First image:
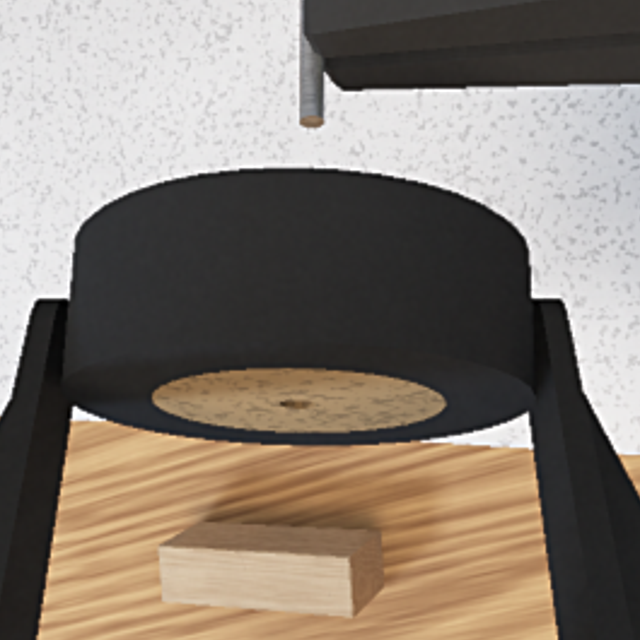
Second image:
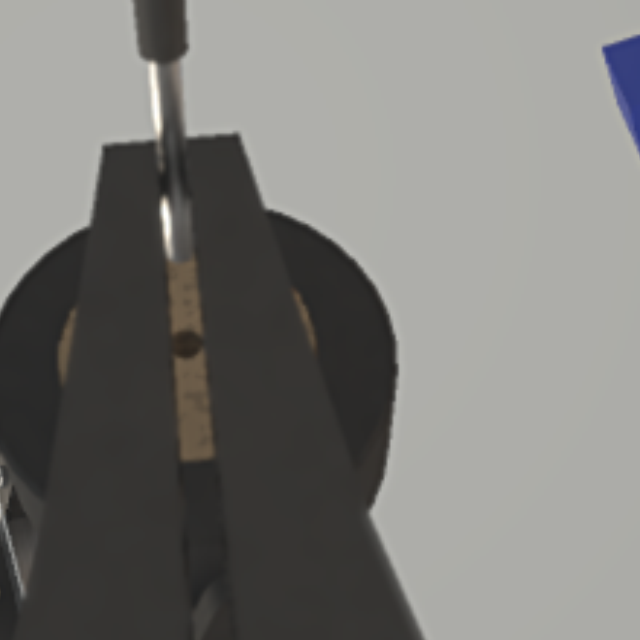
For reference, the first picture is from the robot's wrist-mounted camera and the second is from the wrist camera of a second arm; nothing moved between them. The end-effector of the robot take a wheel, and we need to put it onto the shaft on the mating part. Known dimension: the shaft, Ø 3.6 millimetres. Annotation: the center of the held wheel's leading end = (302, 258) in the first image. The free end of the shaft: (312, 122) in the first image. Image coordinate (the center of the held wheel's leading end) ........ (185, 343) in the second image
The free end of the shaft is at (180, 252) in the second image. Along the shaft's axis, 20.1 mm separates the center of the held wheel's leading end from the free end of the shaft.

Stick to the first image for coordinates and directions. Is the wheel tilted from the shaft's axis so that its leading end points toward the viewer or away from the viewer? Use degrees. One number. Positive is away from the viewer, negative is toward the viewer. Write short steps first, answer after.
If it were straight, the wheel would be seen about 68° from end-on
It's seen about 70° from end-on
Its back end leans 70 - 68 = 2° away from the viewer, so its leading end points toward the viewer
=> -2

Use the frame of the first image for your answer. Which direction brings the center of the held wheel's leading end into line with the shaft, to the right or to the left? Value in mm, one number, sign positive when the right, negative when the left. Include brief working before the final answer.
Leading end at (302, 258), shaft at (312, 122)
Gap along the axis ≈ 20.1 mm
Pushed straight on, it lands at (303, 122)
Its miss has a component of 9.0 px to the left
Scale that way ≈ 7.36 px/mm
Offset = 9.0 / 7.36 = 1.2 mm
=> 1.2

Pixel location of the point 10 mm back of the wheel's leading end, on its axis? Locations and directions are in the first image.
(300, 332)

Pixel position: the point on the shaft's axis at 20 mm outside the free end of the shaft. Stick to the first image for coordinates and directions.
(311, 258)

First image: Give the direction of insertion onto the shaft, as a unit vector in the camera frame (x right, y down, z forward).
[0.00, -0.95, 0.33]

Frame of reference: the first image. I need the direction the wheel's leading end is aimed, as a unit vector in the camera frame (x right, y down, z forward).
[0.02, -0.96, 0.29]

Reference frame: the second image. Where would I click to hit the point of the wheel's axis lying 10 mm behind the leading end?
(191, 383)

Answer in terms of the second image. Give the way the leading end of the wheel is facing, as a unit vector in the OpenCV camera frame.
[-0.11, -0.71, -0.70]

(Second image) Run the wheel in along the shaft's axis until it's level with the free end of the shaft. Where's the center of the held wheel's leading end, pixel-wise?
(176, 246)
